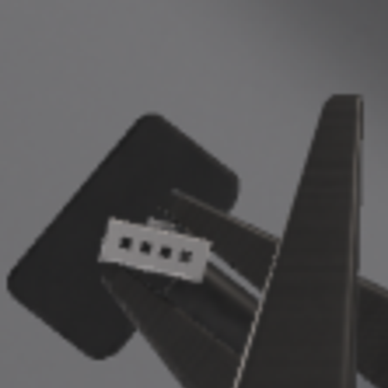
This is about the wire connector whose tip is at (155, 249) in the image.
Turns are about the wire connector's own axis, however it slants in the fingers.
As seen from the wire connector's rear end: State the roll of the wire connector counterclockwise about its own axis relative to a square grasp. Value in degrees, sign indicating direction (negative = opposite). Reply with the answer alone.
-24

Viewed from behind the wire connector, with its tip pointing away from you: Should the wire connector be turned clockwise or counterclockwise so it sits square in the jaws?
Counterclockwise
